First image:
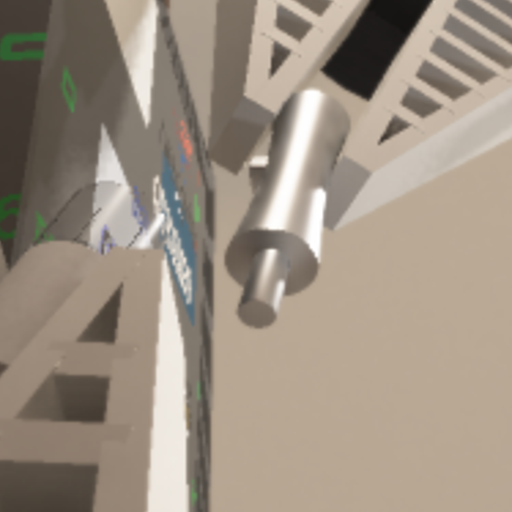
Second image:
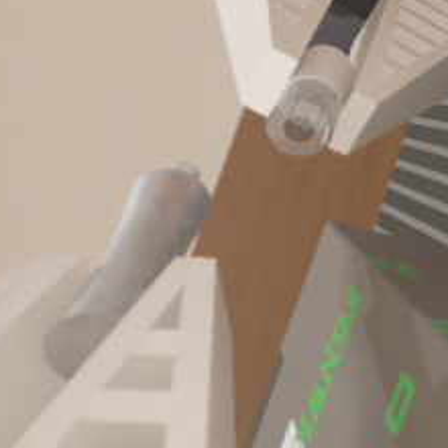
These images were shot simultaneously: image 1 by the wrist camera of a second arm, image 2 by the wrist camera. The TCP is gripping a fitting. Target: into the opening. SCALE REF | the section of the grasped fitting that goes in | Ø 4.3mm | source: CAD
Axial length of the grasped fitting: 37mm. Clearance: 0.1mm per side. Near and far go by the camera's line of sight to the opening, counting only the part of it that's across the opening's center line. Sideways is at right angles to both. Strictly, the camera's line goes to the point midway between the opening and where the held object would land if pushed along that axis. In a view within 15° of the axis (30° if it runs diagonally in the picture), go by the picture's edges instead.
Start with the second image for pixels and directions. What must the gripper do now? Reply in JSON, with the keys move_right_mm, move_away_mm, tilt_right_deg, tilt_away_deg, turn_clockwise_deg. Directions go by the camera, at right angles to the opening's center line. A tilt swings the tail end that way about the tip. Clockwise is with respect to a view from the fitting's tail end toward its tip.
{"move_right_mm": 11.4, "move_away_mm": -13.8, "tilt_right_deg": -5, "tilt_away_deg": 4, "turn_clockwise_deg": 0}
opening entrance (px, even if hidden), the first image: (119, 221)
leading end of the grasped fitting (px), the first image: (256, 314)
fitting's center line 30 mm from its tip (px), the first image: (303, 151)
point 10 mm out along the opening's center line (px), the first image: (159, 166)
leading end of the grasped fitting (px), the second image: (185, 172)
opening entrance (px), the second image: (299, 130)
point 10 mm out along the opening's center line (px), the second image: (284, 163)
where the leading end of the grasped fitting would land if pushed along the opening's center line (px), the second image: (191, 163)
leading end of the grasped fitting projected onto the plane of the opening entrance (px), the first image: (249, 331)
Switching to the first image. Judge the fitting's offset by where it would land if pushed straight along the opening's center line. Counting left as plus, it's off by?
-16.8 mm
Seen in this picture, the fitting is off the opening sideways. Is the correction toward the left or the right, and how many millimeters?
Toward the left, 16.8 mm
